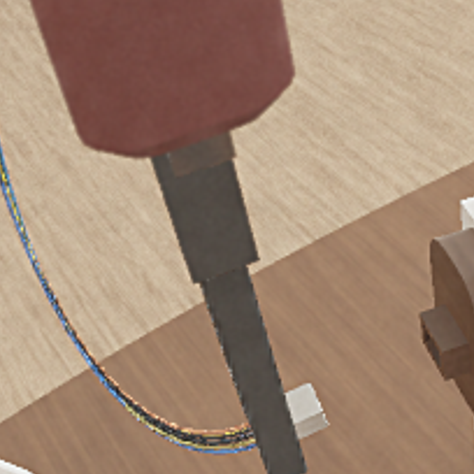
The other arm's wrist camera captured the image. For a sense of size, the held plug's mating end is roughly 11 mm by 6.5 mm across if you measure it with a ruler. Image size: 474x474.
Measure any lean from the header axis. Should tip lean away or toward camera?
away
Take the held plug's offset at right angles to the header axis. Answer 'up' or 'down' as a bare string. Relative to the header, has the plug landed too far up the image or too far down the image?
down
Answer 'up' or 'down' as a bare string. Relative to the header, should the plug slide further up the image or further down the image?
up
